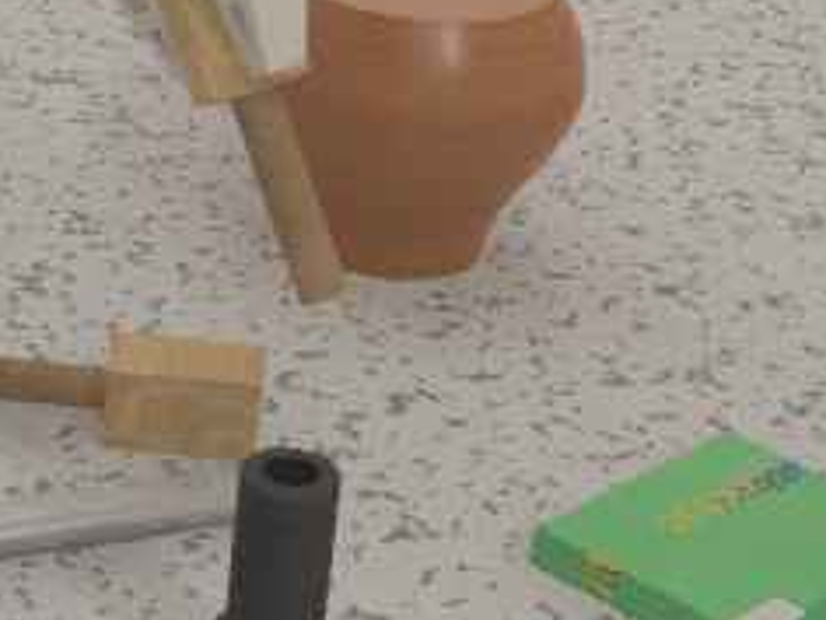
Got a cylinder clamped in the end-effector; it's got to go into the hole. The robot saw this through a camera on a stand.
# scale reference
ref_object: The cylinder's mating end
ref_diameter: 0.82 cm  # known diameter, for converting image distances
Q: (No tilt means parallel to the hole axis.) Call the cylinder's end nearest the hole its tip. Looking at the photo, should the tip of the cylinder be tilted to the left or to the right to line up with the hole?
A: To the left.

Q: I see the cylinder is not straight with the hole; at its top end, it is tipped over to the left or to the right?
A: It is tipped to the left.

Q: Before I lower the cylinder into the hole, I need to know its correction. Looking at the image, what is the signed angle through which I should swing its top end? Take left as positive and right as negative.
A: -25°

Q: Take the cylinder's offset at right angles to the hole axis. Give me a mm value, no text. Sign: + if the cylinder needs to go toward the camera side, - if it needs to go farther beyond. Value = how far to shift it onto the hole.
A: 14

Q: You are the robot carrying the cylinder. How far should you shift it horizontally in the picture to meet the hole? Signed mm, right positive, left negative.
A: -3 mm

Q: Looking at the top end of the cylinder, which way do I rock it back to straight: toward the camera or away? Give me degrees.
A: Toward the camera, 18°

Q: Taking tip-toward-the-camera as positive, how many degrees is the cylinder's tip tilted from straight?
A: 18 degrees

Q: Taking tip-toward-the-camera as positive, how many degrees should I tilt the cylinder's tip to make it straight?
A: -18 degrees
